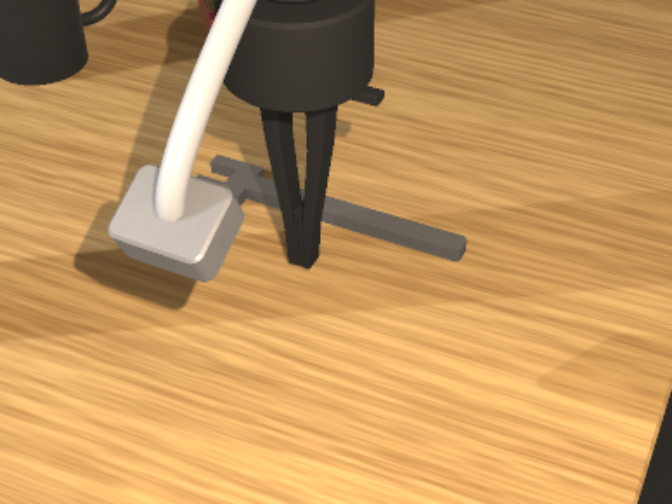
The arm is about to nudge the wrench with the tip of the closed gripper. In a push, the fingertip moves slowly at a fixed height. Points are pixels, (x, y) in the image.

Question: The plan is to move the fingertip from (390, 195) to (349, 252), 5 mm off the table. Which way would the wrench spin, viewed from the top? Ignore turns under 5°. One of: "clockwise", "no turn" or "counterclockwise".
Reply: clockwise

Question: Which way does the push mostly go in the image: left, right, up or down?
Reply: down
